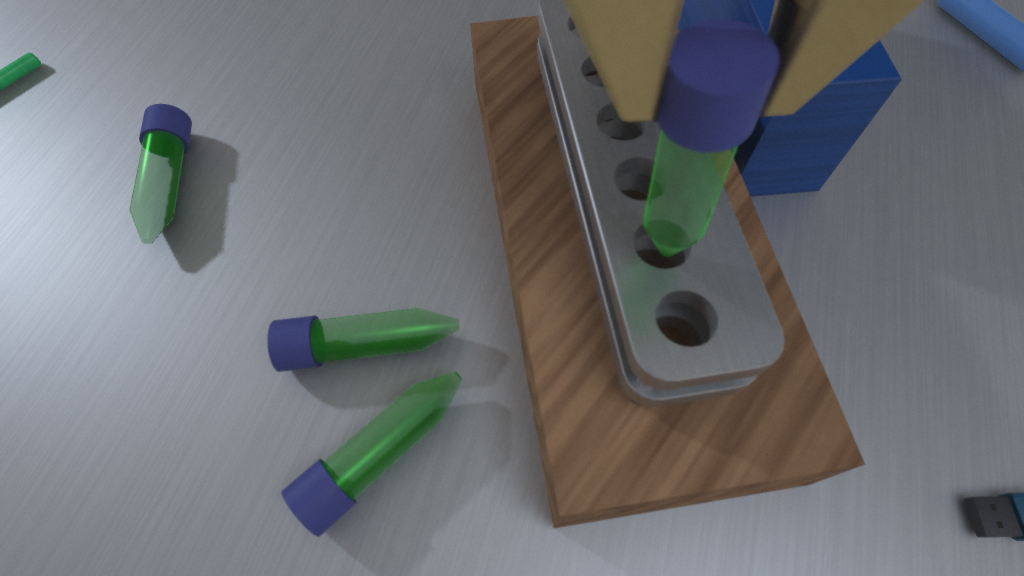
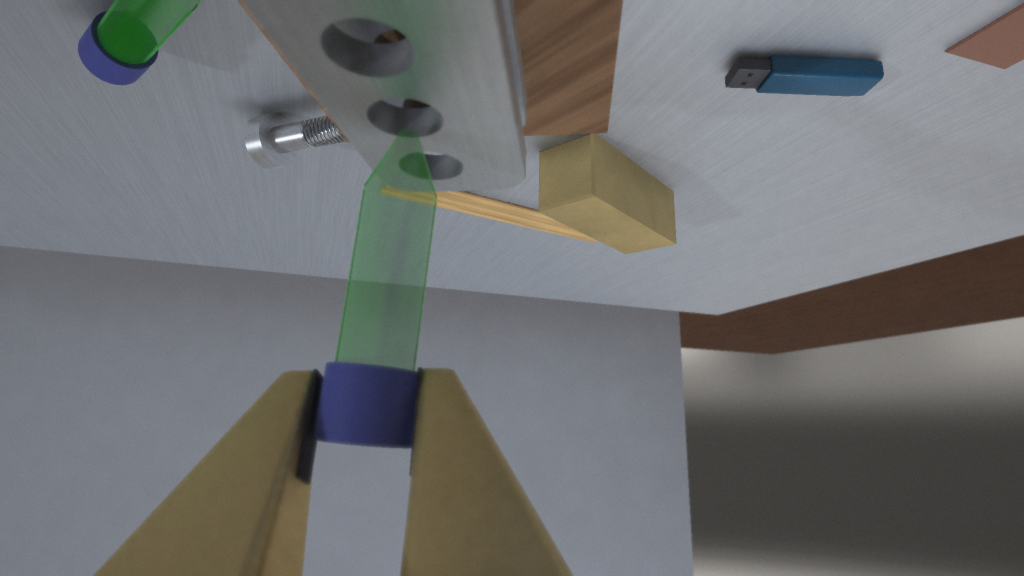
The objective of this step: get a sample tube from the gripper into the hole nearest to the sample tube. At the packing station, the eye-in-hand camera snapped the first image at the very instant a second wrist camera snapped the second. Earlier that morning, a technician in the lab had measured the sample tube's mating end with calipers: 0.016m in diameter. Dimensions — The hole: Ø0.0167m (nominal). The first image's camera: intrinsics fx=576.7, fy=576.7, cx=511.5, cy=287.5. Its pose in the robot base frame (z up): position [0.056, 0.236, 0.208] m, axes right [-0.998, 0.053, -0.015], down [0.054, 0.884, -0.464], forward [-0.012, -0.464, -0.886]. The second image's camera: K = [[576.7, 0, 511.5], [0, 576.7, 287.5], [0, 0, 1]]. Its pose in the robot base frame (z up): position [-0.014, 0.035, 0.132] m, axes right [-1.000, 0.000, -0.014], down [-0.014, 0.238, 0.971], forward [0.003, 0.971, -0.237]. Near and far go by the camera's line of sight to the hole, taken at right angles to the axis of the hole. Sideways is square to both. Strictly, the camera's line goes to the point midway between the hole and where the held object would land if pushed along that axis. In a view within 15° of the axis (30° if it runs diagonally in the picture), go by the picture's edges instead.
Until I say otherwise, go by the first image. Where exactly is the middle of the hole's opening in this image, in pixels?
(662, 243)
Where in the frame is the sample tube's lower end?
(666, 250)
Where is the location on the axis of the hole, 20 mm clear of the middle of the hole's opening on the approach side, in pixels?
(679, 202)
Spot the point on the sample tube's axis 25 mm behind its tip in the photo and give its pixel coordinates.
(681, 197)
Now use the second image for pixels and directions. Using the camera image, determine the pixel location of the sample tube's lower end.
(409, 133)
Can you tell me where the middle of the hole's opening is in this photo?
(405, 118)
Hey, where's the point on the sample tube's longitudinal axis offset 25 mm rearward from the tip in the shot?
(394, 239)
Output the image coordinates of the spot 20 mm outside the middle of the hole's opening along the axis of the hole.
(400, 204)
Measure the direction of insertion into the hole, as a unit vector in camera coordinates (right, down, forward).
[0.01, -0.97, 0.24]
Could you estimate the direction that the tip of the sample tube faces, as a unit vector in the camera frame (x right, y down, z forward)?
[0.09, -0.97, 0.23]
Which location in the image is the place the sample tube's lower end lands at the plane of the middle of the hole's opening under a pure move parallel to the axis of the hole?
(409, 126)
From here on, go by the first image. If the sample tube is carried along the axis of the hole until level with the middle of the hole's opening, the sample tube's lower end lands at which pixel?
(665, 253)
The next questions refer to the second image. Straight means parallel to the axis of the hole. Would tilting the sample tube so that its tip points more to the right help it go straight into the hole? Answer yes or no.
no
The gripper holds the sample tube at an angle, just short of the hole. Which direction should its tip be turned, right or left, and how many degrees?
Left, 4.3 degrees
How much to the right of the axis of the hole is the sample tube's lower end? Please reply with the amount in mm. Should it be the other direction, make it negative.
1.0
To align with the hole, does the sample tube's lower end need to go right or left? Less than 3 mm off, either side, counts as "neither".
neither
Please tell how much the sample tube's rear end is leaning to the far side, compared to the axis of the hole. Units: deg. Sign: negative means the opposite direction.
1.1
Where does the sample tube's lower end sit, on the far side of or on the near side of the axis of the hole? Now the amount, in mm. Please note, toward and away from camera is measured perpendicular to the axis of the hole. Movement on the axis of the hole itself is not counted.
3.2 mm to the far side
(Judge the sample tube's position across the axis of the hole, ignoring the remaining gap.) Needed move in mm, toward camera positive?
3.2 mm
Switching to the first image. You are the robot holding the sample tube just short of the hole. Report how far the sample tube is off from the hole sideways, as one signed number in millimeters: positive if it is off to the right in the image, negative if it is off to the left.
+1.9 mm
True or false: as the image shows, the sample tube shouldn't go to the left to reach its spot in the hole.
False
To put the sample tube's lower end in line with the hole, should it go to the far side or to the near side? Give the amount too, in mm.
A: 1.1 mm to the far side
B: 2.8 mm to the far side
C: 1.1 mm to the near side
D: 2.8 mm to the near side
B
